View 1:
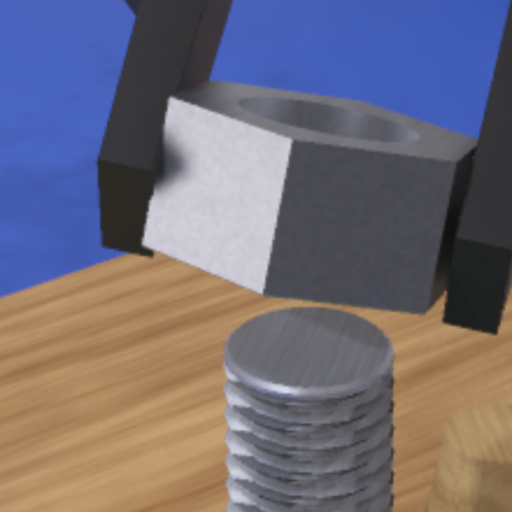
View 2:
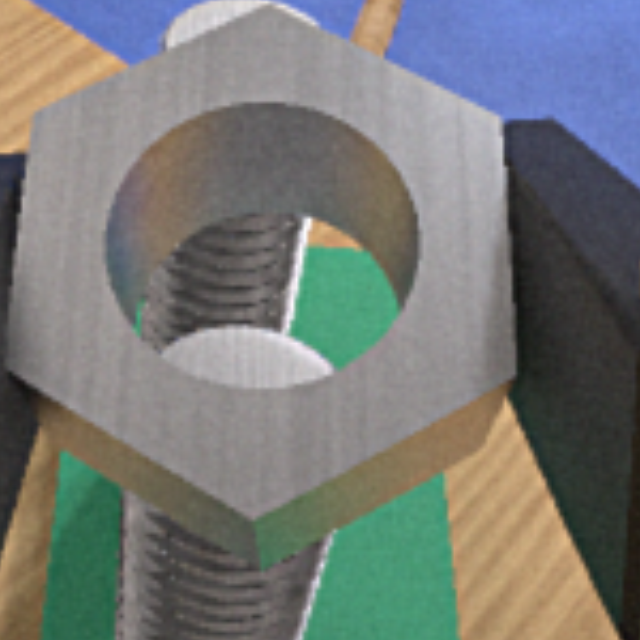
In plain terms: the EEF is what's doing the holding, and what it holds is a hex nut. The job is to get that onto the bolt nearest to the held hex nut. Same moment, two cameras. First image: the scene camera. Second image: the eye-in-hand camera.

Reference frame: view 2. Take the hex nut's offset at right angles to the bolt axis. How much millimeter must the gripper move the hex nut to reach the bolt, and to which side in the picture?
0.9 mm to the left
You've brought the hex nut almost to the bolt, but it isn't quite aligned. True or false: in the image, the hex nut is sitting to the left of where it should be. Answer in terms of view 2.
False
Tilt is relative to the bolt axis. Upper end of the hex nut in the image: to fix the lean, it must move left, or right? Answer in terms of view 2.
right
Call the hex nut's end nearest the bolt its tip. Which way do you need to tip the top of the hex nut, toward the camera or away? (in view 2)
away
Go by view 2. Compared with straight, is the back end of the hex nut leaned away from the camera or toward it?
Toward the camera
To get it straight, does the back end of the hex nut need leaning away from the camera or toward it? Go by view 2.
Away from the camera
